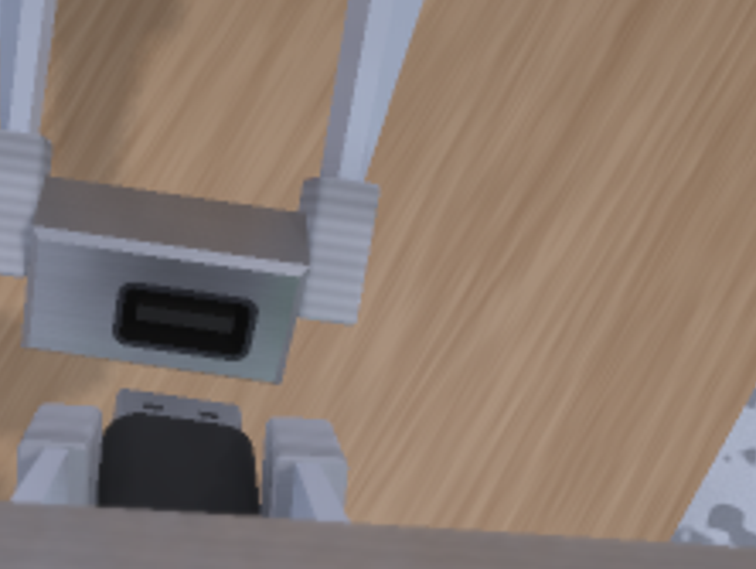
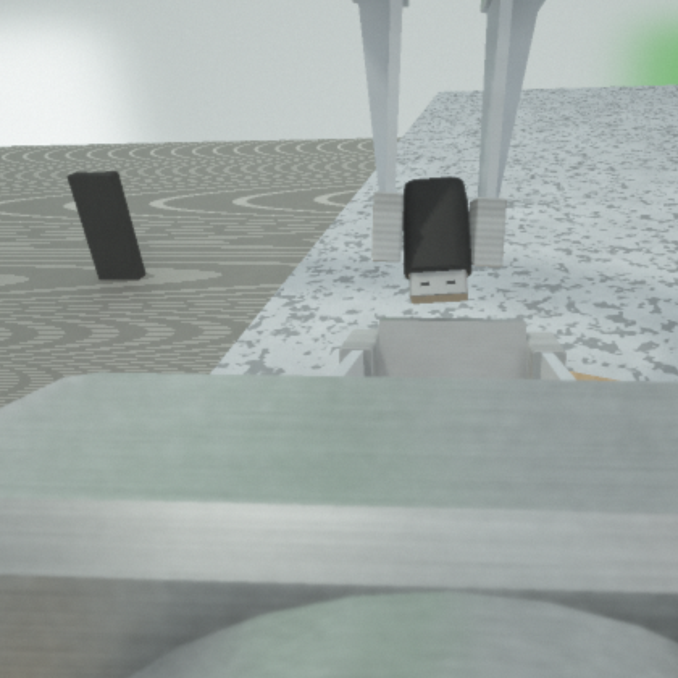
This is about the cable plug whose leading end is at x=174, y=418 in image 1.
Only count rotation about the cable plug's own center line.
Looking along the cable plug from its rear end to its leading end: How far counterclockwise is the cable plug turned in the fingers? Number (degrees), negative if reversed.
-9
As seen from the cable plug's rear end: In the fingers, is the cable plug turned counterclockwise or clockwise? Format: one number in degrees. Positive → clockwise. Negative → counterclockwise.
9
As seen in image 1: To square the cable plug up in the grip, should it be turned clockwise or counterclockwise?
counterclockwise
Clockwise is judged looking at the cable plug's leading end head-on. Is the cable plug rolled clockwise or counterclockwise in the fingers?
counterclockwise
